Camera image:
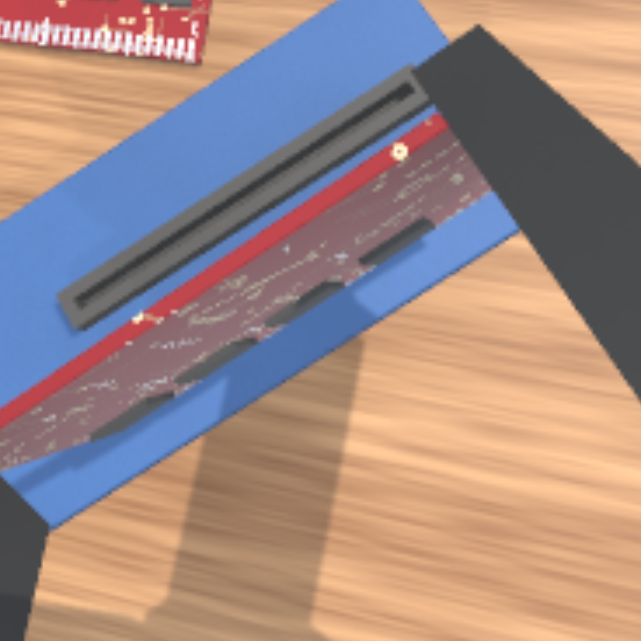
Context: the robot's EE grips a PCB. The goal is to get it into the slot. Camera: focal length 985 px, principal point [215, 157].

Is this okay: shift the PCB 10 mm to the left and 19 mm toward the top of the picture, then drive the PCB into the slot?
Not yet. Tilt the PCB's rear end 9° to the right and 5° toward the top of the picture, pivoting on its lower end. Then make that move, and slide it straight in.
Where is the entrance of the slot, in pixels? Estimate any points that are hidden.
[242, 196]
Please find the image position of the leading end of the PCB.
[300, 309]
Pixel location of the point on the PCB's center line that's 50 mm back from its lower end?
[171, 325]
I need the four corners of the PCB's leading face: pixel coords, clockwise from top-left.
[130, 413], [480, 185], [487, 194], [135, 423]
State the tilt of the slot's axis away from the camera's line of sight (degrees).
13°
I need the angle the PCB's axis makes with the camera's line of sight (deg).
14°
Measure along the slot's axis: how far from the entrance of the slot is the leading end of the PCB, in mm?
Unclear when looking along the axis: probably 4 to 20 mm. A side view would help.
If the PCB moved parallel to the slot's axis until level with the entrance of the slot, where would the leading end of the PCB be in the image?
[308, 313]
